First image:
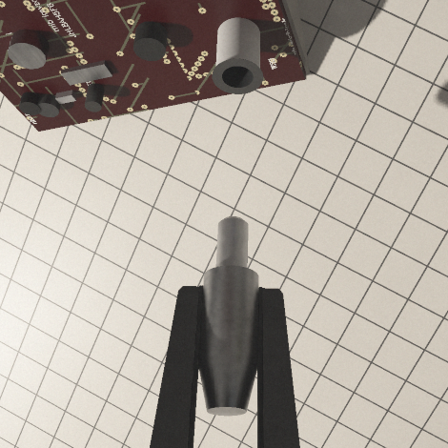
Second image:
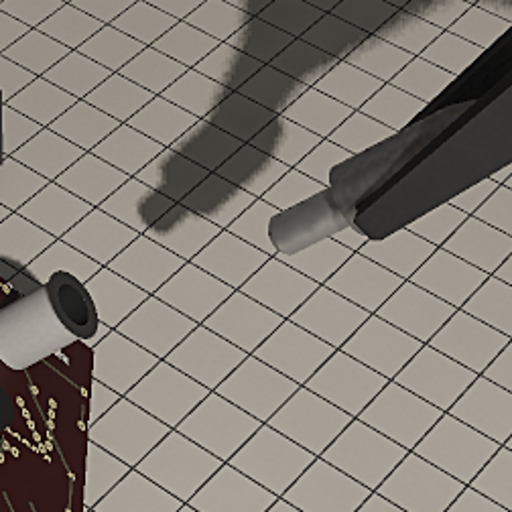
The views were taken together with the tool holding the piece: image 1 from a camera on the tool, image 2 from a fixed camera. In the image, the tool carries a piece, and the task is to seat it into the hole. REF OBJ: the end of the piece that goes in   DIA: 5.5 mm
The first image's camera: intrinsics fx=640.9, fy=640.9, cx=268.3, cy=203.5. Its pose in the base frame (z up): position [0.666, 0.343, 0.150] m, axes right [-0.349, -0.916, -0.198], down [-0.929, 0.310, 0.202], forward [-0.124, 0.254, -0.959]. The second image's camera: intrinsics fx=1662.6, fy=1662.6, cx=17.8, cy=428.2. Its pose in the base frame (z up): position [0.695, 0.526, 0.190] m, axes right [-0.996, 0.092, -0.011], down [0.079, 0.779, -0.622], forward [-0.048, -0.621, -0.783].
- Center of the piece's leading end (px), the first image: (233, 221)
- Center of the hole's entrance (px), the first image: (237, 77)
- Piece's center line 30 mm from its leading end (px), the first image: (227, 387)
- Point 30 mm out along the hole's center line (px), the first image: (234, 205)
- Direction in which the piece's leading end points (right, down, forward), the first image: [0.00, -0.86, 0.50]
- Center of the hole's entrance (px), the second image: (73, 304)
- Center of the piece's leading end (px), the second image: (276, 238)
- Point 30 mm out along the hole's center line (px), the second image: (251, 204)
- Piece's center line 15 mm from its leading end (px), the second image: (378, 186)
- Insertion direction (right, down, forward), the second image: [-0.73, 0.38, 0.57]
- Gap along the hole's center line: 30 mm
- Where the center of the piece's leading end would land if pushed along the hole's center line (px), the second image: (97, 335)
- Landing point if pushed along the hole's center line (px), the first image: (236, 95)

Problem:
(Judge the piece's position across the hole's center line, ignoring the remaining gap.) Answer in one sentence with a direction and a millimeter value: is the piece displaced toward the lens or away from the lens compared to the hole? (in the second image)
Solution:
It is displaced 2 mm away from the lens.

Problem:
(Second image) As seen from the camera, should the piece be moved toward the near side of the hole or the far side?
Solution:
near

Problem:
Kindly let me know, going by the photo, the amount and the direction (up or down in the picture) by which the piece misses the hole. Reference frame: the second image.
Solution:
Down, 5 mm

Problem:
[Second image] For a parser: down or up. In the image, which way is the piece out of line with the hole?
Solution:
down
